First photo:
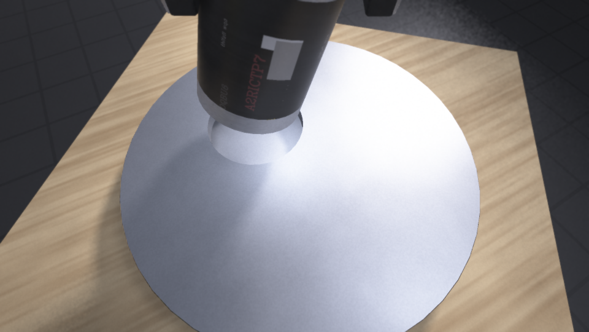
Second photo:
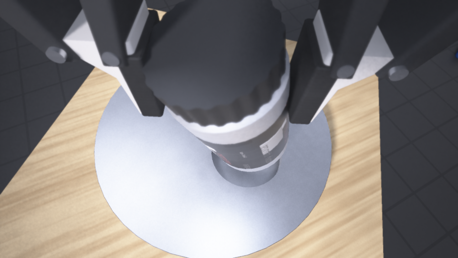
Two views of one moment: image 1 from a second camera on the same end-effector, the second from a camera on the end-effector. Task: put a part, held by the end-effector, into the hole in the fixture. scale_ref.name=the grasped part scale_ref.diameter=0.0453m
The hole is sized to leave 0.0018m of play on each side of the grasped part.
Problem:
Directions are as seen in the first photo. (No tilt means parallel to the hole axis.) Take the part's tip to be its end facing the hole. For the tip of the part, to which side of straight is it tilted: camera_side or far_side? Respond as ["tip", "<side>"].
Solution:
["tip", "camera_side"]
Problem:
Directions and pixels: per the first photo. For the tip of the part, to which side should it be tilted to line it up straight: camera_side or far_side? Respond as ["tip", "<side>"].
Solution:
["tip", "far_side"]
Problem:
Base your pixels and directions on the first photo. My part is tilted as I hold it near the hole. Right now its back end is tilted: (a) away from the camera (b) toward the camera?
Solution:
a
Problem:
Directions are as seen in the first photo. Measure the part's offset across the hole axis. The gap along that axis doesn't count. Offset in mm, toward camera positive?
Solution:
2 mm
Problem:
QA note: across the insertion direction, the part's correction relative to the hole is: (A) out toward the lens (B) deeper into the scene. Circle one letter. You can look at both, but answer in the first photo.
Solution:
B
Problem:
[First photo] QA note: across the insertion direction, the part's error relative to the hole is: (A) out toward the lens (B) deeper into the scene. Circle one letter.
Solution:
A
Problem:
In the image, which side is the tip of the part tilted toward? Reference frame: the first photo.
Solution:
Left
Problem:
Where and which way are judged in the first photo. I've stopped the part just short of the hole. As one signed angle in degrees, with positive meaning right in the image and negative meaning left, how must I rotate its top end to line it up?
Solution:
-16°
